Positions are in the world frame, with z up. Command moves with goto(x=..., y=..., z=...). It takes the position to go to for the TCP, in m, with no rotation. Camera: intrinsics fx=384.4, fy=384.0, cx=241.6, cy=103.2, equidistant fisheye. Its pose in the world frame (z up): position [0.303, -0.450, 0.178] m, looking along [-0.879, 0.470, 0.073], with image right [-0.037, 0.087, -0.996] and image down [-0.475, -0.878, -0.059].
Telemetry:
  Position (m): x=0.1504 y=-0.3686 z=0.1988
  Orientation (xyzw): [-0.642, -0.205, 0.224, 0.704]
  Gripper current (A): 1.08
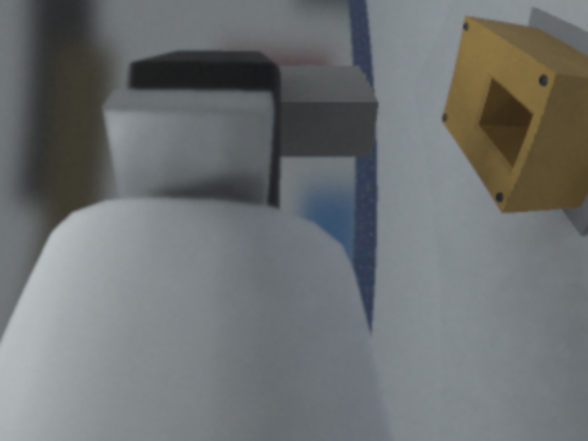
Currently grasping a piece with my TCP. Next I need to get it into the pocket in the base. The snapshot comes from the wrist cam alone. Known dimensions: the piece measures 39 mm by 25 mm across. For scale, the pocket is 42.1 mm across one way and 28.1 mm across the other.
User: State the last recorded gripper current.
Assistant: 1.08 A
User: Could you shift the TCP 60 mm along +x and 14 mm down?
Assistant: goto(x=0.2104, y=-0.3686, z=0.1848)
